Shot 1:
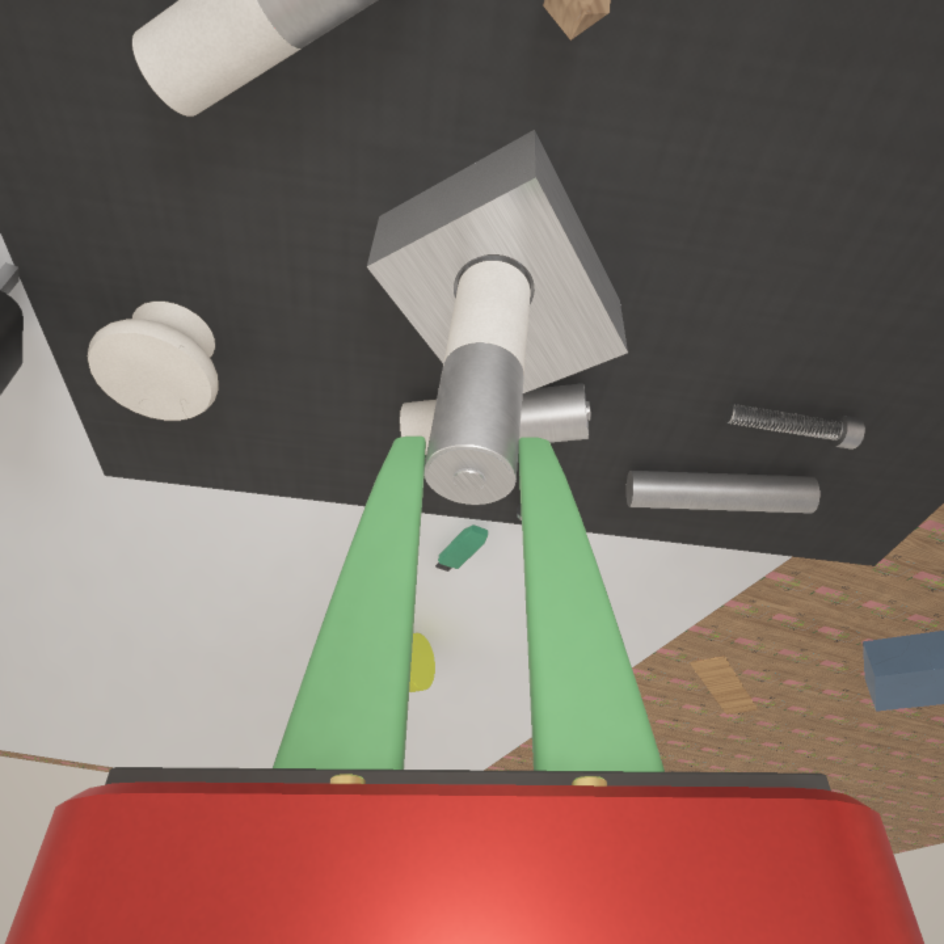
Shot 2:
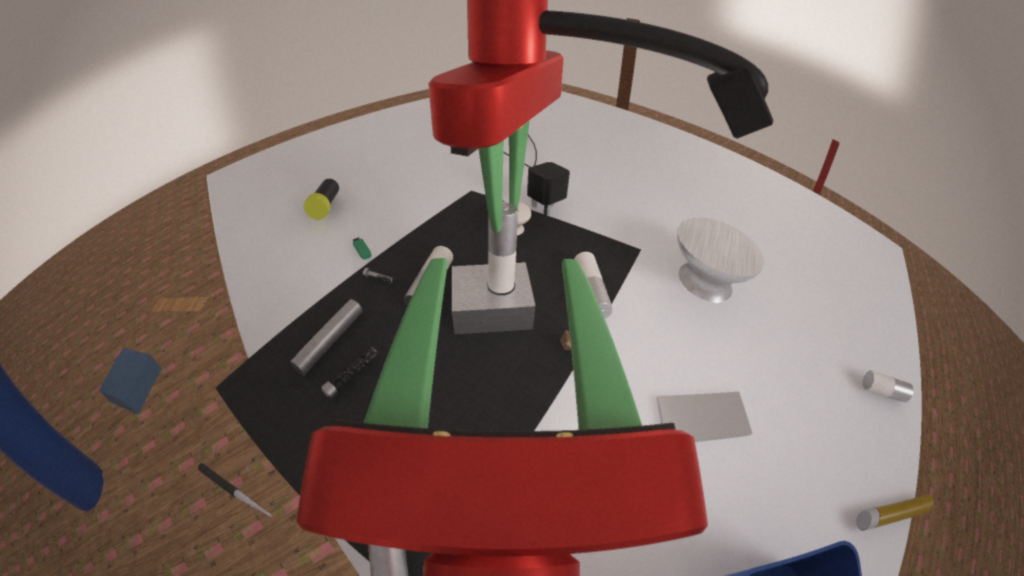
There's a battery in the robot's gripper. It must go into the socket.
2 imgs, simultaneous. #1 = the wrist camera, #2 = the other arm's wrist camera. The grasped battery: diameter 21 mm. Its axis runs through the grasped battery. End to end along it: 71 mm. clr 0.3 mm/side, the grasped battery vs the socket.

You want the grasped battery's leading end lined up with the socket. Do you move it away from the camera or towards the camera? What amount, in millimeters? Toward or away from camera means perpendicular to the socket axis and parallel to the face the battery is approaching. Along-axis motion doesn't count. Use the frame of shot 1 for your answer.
0 mm

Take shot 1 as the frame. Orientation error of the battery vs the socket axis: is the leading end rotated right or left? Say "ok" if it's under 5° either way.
ok
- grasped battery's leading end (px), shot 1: (494, 291)
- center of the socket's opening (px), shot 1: (493, 290)
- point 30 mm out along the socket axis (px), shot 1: (491, 358)
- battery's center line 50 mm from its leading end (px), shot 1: (477, 414)
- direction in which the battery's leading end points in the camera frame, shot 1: [0.10, -0.77, 0.63]
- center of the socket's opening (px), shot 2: (501, 285)
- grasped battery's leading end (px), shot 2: (501, 285)
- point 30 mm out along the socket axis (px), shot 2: (501, 256)
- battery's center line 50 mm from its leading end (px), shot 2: (502, 232)
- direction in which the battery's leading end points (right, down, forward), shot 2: [-0.03, 0.78, 0.62]
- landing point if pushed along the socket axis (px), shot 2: (501, 285)
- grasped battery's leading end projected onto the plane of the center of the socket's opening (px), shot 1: (494, 290)

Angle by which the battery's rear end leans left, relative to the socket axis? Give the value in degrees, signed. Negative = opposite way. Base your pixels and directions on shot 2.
-0.9
